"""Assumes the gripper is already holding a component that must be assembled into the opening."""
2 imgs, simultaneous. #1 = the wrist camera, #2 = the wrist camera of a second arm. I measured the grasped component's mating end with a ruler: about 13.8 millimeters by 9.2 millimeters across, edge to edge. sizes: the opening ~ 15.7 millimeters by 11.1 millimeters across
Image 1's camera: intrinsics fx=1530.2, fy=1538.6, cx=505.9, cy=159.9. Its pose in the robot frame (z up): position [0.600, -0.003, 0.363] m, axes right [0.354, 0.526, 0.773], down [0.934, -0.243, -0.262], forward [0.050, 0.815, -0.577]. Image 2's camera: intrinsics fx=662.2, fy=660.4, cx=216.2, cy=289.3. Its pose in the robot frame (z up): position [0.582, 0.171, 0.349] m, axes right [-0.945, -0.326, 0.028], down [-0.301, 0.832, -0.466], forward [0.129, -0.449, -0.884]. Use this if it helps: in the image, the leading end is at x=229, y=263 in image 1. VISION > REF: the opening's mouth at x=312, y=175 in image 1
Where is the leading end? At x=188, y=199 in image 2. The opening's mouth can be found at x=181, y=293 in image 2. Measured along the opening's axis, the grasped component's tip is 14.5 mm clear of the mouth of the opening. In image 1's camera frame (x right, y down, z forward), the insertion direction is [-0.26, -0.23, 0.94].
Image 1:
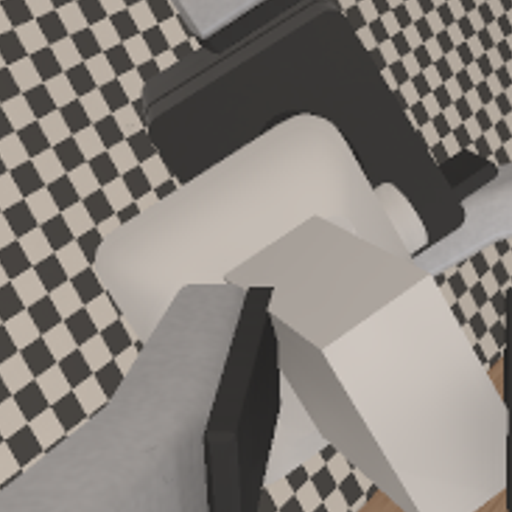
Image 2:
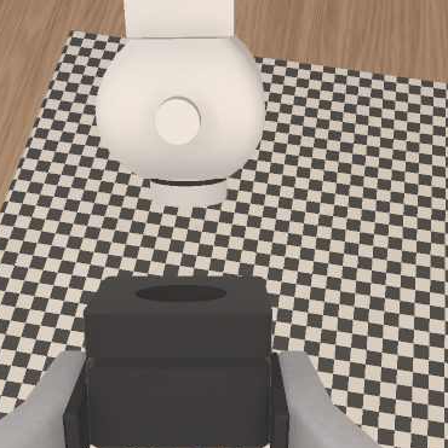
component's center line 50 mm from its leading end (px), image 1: x=416, y=396
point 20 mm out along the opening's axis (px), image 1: x=339, y=223
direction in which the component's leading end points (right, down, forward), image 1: [-0.43, -0.13, 0.89]
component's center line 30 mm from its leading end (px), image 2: x=182, y=21
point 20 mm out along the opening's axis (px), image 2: x=179, y=174
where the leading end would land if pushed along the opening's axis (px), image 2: x=189, y=276
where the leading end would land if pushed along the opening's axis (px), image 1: x=218, y=224

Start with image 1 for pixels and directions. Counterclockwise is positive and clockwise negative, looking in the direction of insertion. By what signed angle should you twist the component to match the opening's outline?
+3°

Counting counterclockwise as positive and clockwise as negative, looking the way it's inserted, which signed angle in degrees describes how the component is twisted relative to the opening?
-3°

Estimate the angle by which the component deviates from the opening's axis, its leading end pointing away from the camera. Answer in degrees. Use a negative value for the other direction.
1

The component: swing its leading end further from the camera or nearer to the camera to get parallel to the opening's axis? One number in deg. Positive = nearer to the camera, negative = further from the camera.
1

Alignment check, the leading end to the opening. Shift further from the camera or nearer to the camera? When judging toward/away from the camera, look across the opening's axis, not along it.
nearer

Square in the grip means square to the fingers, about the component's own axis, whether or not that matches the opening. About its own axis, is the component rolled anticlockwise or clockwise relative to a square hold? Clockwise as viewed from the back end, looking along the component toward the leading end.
anticlockwise

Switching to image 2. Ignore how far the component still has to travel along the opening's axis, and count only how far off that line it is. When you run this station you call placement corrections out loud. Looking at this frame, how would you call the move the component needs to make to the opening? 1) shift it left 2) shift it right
1
